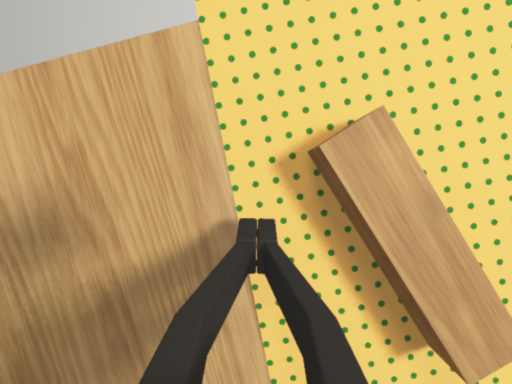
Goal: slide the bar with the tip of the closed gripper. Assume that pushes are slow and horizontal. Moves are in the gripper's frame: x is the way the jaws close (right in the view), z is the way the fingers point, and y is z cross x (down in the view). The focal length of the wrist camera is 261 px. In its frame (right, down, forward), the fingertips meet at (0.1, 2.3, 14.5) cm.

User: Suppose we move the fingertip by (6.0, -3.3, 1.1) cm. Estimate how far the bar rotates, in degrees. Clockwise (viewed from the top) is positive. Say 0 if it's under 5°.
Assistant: 21

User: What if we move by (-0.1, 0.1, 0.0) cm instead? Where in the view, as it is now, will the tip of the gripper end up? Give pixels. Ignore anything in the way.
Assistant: (255, 235)

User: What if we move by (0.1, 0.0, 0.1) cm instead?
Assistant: (259, 232)
